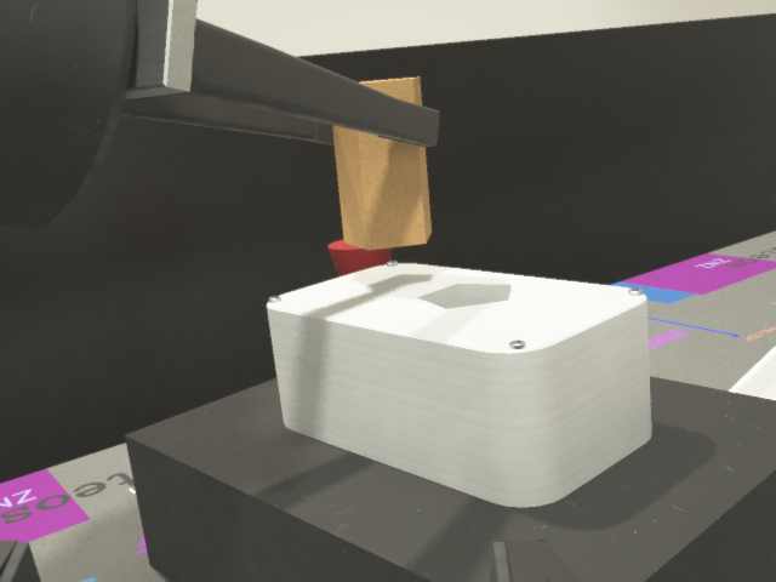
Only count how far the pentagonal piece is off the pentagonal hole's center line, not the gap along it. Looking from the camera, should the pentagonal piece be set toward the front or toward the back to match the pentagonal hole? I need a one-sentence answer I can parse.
It should be set toward the front.
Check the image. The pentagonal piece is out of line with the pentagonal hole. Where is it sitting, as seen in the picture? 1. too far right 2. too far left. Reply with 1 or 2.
2
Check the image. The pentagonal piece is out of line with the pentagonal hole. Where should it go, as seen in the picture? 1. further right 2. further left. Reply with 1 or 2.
1
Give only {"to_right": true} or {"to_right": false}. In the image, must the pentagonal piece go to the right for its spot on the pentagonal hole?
{"to_right": true}
